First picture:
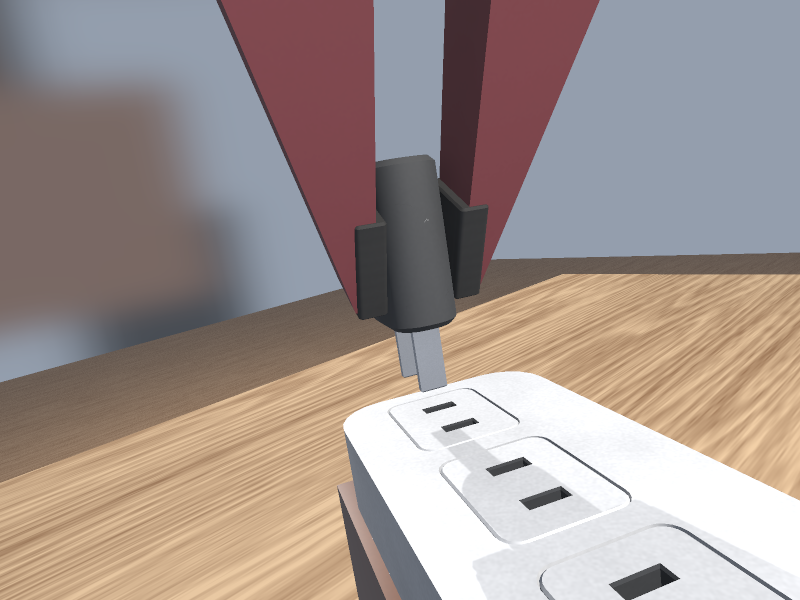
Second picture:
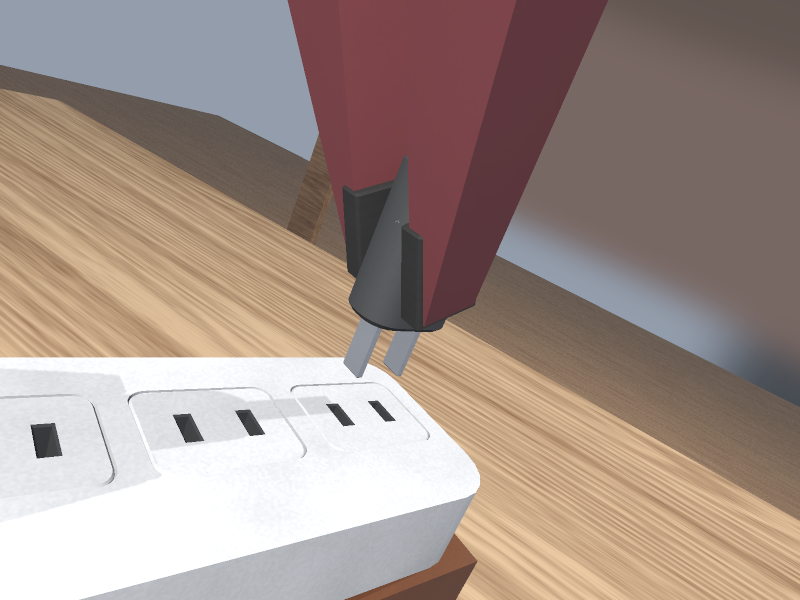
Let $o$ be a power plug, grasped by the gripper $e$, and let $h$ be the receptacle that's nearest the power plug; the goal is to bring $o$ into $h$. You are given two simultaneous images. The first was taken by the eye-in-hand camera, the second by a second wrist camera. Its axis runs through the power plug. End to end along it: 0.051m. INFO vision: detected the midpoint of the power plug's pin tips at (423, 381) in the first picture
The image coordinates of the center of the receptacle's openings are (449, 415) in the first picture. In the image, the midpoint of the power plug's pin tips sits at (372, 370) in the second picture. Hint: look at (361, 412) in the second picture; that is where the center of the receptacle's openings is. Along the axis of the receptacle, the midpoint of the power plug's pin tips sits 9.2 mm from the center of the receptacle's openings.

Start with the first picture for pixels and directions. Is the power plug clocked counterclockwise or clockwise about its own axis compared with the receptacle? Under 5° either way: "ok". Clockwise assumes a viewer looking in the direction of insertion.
ok
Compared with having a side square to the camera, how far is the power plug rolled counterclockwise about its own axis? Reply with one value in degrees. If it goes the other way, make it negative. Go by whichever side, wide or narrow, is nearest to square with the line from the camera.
18
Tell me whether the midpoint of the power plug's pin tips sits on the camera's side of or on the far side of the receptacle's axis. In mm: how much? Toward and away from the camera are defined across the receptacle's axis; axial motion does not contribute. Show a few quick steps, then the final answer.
The first picture: bottom at (423, 381), receptacle at (449, 415)
The second picture: bottom at (372, 370), receptacle at (361, 412)
Let g be the gap along the axis, d the offset away from the first picture's camera, and s the offset to the right in the first picture
s ≈ -4.8 mm
In the first picture it looks 8.7 mm out along the axis: 0.92 g + 0.39 d + 0.01 s = 8.7
In the second picture it looks -1.7 mm across the axis (right is positive): 0.88 d + 0.47 s = -1.7
Solving: g = 9.2 mm, d = 0.6 mm
=> Far side, 0.6 mm
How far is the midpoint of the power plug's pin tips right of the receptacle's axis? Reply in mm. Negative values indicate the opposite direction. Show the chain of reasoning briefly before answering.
Bottom at (423, 381), receptacle at (449, 415)
Gap along the axis ≈ 9.2 mm
Pushed straight in, it lands at (429, 417)
Its miss has a component of 20.0 px left
Scale that way ≈ 4.15 px/mm
Offset = 20.0 / 4.15 = 4.8 mm
=> -4.8
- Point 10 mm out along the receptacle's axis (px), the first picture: (443, 376)
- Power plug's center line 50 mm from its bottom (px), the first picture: (390, 169)
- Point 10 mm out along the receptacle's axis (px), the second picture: (376, 378)
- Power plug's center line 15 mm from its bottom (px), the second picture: (394, 317)
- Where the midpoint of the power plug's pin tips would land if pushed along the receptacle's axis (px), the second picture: (359, 401)
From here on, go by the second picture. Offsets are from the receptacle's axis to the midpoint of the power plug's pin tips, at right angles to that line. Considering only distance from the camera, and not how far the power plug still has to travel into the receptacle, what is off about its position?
It is too far from the camera
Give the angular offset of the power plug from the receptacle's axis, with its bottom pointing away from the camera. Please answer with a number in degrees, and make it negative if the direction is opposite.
0
